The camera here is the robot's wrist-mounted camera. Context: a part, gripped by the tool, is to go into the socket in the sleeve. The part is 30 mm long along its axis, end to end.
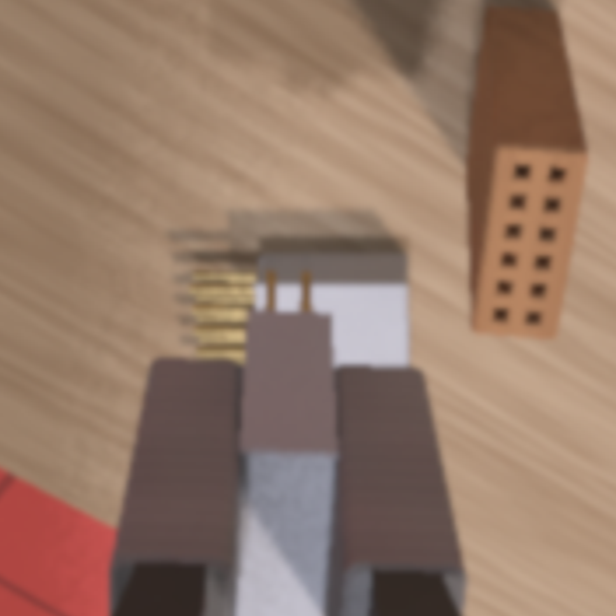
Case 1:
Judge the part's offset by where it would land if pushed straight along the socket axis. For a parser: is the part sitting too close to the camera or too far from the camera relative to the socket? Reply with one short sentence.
It is too far from the camera.
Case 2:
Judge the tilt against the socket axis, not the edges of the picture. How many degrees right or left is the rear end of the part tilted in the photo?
5° right.
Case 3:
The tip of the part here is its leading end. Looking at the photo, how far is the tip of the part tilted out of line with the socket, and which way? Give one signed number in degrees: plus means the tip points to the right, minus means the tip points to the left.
-5°
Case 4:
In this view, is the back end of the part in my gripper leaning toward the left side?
No
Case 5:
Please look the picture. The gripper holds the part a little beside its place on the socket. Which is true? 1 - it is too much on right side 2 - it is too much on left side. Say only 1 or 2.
2
